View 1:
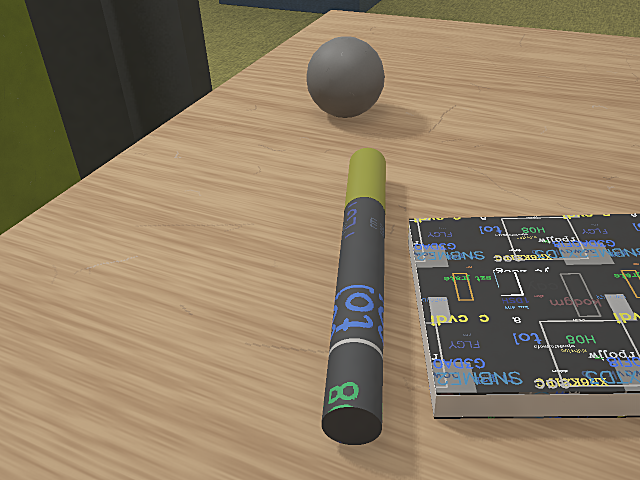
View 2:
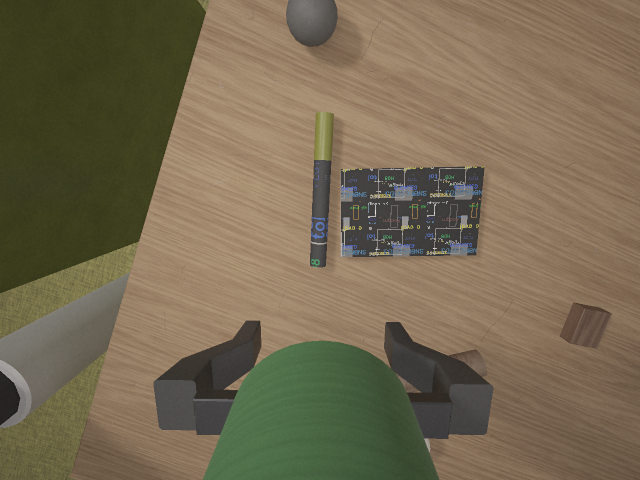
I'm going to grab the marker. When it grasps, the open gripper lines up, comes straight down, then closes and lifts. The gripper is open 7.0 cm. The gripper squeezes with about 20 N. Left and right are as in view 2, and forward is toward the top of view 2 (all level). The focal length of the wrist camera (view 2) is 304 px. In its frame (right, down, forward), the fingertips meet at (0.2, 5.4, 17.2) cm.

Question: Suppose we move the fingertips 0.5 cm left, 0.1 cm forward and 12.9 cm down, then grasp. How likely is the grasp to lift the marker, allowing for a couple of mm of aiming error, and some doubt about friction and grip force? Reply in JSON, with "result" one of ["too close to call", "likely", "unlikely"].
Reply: {"result": "too close to call"}

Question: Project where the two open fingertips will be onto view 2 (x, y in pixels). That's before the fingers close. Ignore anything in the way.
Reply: (282, 265) and (353, 265)

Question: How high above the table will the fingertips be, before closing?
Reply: 0.9 cm

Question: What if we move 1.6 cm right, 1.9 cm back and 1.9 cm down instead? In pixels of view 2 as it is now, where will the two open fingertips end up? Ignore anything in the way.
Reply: (292, 345) and (401, 346)

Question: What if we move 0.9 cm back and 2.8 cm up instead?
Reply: (250, 381) and (395, 383)
